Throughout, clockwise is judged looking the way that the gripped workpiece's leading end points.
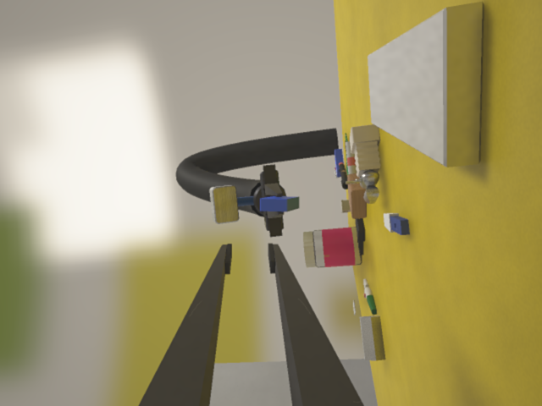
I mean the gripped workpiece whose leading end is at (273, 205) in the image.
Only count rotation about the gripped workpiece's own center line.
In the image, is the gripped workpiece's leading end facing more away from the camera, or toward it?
toward
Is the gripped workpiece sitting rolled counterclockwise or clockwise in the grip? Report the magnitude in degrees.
5.8 degrees counterclockwise
